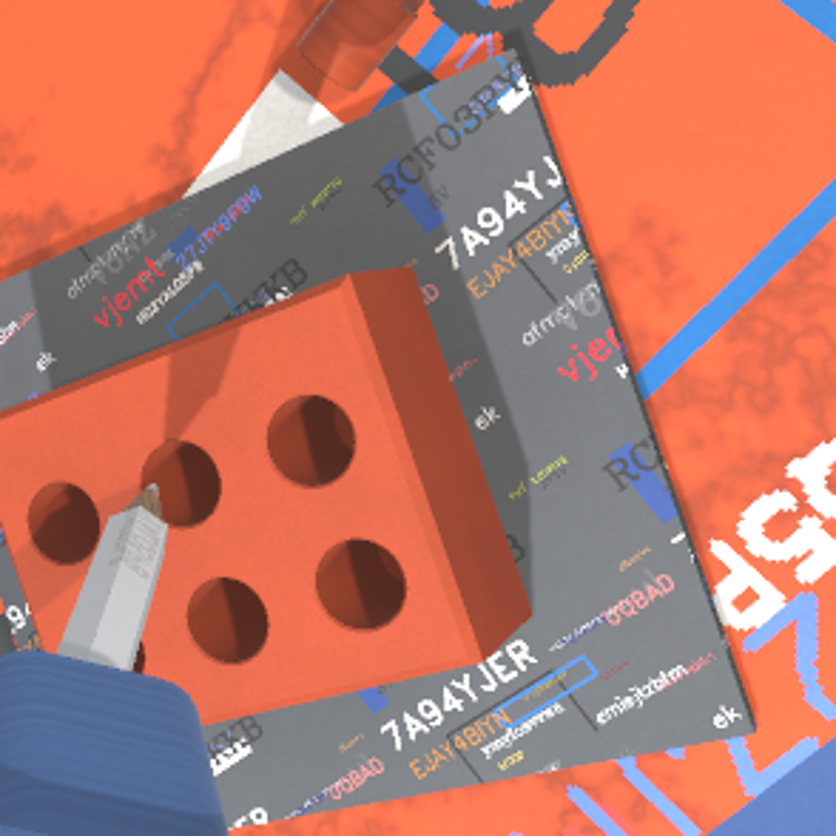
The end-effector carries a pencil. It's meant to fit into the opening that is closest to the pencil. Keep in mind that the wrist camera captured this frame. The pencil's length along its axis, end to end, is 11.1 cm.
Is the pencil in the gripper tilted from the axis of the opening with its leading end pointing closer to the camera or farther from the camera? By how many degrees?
Farther, 15°
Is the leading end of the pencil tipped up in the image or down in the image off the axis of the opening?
Up
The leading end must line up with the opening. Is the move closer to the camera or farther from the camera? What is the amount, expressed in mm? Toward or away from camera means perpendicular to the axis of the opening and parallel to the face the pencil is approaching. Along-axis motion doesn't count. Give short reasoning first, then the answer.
Leading end at (153,485), opening at (178,484)
Gap along the axis ≈ 5.4 mm
Pushed straight in, it lands at (169,480)
Its miss has a component of 7.4 px farther from the camera
Scale that way ≈ 5.98 px/mm
Offset = 7.4 / 5.98 = 1.2 mm
Answer: Closer, 1.2 mm
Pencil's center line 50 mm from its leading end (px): (106,627)
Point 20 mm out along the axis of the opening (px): (117,506)
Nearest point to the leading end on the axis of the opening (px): (163,489)
